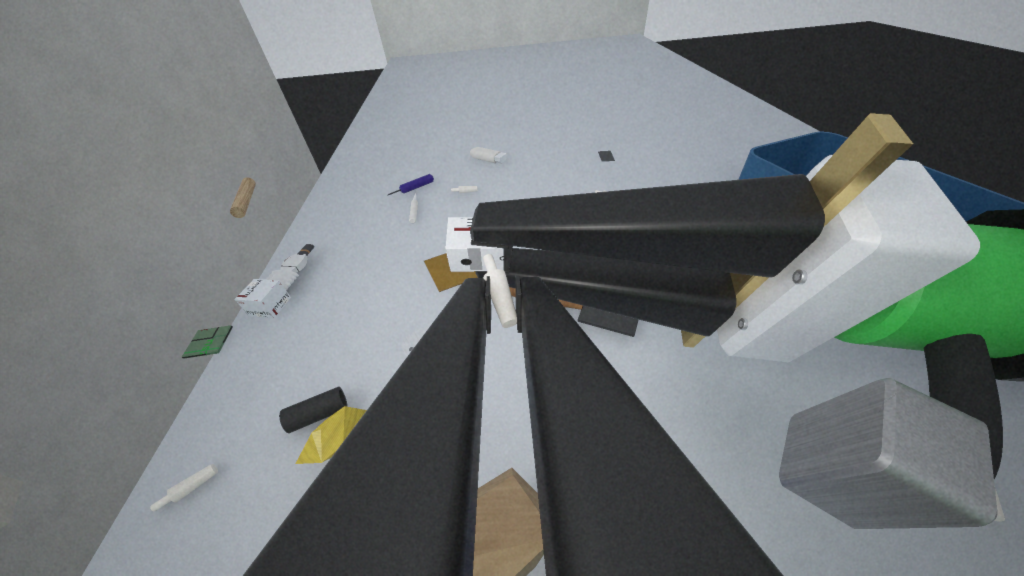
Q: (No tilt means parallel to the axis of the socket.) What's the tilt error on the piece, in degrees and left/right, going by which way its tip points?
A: 15.7° left
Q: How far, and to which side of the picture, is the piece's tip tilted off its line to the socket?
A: 15.7° to the left
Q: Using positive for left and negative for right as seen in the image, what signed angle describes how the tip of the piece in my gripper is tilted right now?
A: 15.7°
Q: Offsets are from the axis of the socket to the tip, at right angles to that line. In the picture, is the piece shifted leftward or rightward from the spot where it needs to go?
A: It's shifted rightward.
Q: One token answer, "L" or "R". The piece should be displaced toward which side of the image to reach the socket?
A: L
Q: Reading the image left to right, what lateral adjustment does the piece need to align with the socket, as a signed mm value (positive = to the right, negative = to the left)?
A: -8 mm
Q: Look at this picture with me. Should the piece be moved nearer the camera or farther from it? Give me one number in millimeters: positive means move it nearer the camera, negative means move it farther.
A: -7 mm
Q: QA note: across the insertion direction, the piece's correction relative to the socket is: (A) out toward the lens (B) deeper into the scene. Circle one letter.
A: B
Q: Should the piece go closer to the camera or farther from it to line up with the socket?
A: Farther
